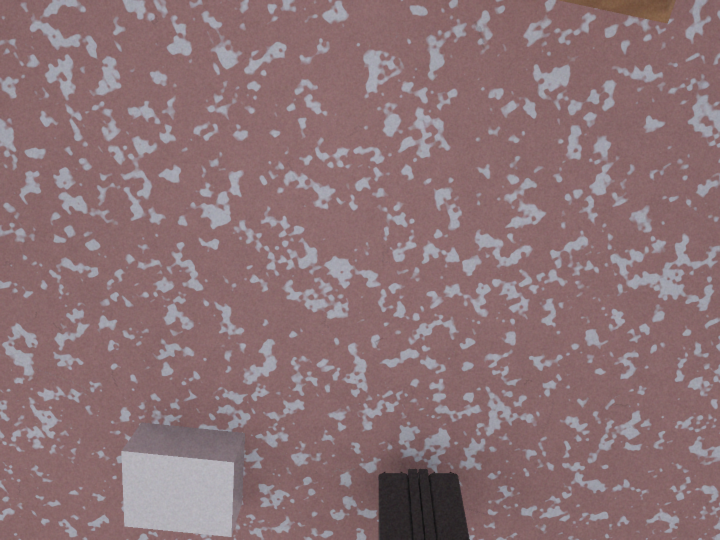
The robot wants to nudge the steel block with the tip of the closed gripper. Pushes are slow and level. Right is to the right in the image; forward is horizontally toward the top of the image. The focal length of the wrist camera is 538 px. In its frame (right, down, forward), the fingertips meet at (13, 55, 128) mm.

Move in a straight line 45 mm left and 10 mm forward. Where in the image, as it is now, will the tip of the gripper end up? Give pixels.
(226, 465)

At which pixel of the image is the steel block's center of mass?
(185, 478)

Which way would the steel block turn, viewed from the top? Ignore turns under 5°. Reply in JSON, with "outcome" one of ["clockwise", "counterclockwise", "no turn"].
{"outcome": "counterclockwise"}
